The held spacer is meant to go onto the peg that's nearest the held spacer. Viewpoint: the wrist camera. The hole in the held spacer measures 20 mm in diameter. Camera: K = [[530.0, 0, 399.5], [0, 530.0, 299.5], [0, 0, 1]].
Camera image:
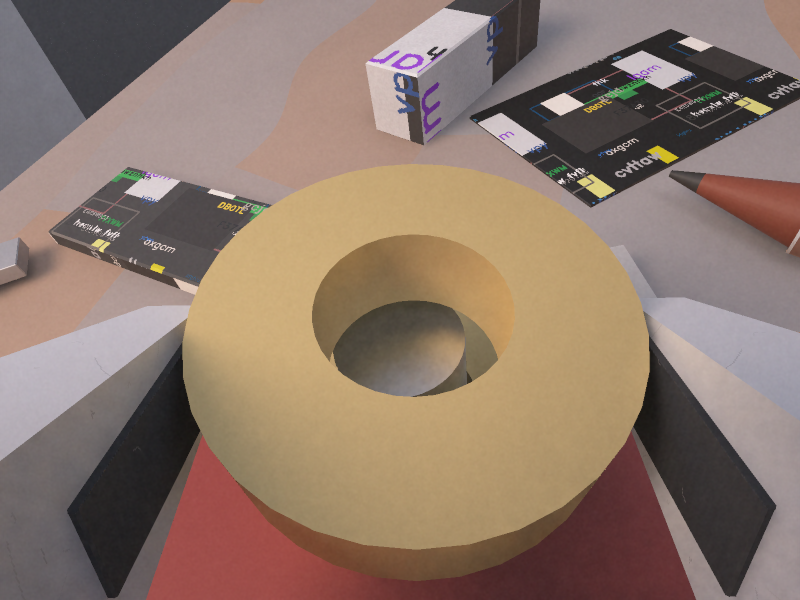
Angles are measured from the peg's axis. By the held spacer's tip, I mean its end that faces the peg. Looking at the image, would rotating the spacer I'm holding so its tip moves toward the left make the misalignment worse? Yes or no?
Yes
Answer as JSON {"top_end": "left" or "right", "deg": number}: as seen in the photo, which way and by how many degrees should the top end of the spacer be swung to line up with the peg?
{"top_end": "left", "deg": 5}
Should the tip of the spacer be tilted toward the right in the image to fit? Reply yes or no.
yes
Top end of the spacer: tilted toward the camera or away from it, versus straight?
Toward
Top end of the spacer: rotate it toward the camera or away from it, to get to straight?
Away
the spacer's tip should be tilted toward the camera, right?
yes
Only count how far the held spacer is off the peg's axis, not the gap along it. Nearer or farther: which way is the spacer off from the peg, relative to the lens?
Nearer
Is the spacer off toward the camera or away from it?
toward
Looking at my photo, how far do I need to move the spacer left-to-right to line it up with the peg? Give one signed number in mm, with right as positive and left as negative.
-1 mm
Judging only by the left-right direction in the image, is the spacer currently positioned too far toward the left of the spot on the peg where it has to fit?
No
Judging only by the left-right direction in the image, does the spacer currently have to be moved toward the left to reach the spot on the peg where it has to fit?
Yes
